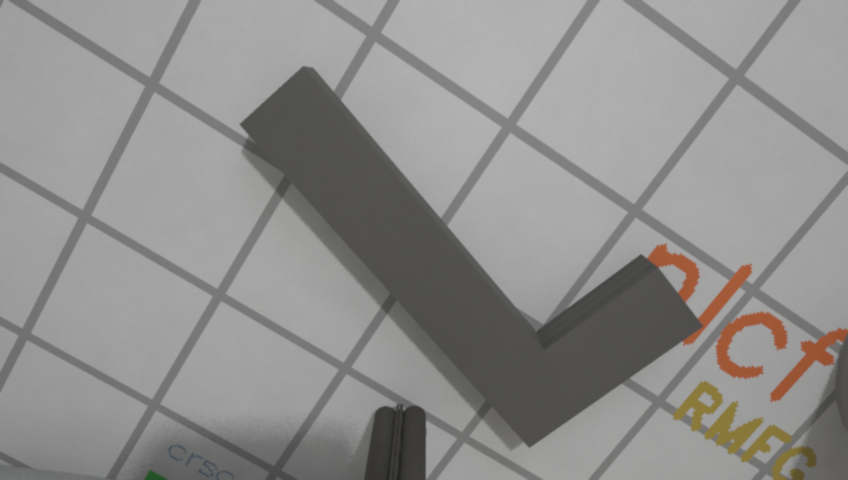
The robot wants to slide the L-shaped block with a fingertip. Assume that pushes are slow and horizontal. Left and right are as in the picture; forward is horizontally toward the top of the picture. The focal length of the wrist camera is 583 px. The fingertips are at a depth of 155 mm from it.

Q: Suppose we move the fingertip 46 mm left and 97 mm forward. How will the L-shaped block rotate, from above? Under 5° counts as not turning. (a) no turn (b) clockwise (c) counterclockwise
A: a

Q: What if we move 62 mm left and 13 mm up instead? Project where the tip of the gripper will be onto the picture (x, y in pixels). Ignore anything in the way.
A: [143, 448]
